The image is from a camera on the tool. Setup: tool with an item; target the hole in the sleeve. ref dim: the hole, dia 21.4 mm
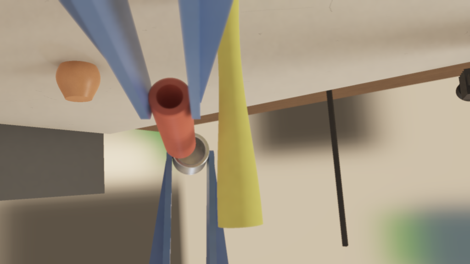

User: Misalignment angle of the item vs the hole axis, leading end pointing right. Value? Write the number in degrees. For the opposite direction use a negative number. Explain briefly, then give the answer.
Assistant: Leading end at (180, 143)
50 mm back along its center line: (174, 116)
If it were straight, that would be at (181, 116)
The difference has a component of 7.7 px left
At about 1.83 px/mm, that's 7.7 / 1.83 = 4.2 mm
Its back end leans asin(4.2 / 50) = 5° that way, so its leading end points right
=> +5
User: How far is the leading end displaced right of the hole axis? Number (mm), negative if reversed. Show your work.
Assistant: Leading end at (180, 143), hole at (190, 149)
Gap along the axis ≈ 15.7 mm
Pushed straight in, it lands at (179, 149)
Its miss has a component of 11.0 px left
Scale that way ≈ 1.39 px/mm
Offset = 11.0 / 1.39 = 7.9 mm
=> -7.9
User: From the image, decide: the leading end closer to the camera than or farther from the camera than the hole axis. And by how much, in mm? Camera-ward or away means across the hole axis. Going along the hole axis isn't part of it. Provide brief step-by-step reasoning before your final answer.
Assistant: Leading end at (180, 143), hole at (190, 149)
Gap along the axis ≈ 15.7 mm
Pushed straight in, it lands at (179, 149)
Its miss has a component of 1.2 px closer to the camera
Scale that way ≈ 1.32 px/mm
Offset = 1.2 / 1.32 = 0.9 mm
=> closer, 0.9 mm
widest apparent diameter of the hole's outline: 29 px
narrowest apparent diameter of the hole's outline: 28 px
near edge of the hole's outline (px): (189, 163)
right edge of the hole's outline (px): (205, 151)
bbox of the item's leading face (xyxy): [164, 129, 195, 158]
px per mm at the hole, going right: 1.4
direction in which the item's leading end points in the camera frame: [-0.06, 0.32, 0.94]
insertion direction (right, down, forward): [-0.14, 0.32, 0.94]
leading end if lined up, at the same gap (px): (191, 143)
